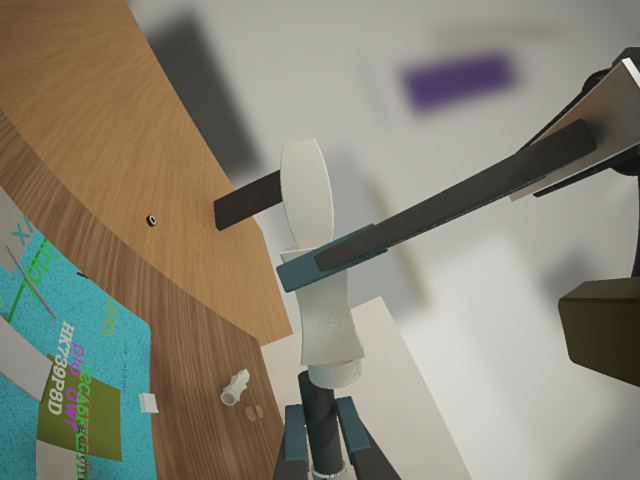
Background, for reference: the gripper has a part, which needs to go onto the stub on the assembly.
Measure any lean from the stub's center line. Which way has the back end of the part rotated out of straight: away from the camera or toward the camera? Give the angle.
Toward the camera, 9°
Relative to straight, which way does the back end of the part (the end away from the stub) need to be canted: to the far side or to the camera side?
Far side
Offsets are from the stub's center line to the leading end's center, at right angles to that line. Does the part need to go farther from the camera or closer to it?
Farther from the camera, by 6.6 mm.
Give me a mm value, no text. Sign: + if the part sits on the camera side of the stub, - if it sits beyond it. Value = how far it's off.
6.6
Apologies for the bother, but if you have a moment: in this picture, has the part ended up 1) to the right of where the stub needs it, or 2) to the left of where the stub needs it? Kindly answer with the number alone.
1
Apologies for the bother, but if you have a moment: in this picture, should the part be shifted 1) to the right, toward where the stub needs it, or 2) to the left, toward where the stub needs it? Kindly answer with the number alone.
2
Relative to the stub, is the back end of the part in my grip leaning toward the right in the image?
No
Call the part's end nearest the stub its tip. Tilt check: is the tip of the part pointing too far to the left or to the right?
right
